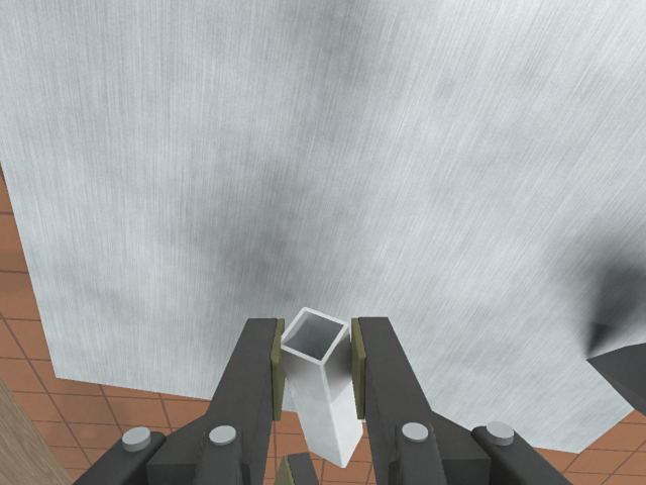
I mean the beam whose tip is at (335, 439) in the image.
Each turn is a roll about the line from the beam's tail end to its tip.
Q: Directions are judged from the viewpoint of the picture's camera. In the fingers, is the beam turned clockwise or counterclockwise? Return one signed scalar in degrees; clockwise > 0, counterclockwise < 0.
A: 31
